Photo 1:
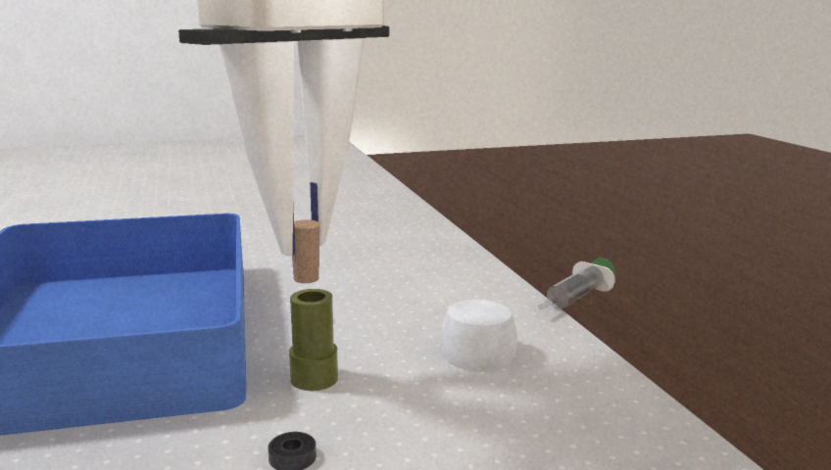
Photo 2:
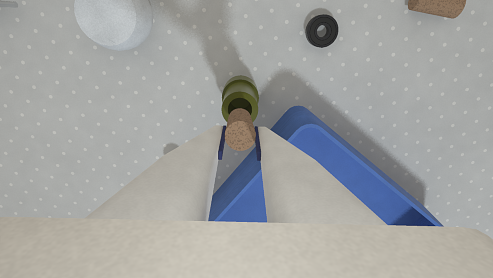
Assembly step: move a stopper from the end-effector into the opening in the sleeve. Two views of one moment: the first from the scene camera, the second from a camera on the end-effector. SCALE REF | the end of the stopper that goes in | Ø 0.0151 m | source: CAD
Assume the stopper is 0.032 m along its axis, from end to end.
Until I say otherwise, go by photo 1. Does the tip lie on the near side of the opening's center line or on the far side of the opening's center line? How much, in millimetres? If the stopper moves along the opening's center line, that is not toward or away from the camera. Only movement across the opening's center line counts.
2.5 mm to the far side
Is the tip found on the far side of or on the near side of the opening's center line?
Far side
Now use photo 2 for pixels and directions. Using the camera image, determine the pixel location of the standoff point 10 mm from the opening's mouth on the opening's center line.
(239, 114)
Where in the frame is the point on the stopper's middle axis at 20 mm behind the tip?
(240, 129)
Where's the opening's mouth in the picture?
(239, 109)
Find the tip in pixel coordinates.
(239, 119)
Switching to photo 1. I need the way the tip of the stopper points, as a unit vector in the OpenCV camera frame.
[-0.02, 0.94, 0.34]
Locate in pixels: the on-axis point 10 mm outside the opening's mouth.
(310, 280)
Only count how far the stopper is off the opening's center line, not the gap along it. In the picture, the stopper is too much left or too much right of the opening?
Too much left
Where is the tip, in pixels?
(306, 278)
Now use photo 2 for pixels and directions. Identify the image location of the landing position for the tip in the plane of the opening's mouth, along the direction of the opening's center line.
(239, 115)
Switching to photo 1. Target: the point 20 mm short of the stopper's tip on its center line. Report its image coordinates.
(305, 245)
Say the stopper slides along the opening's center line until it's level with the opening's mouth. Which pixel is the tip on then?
(307, 295)
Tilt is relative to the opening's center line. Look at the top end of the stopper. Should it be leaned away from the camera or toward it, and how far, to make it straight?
Away from the camera, 2 degrees
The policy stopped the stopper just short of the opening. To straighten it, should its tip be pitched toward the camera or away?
Its tip should be pitched toward the camera.
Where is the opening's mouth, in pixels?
(311, 296)
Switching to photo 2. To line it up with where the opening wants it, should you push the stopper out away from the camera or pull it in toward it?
Pull in
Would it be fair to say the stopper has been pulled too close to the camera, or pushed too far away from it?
pushed
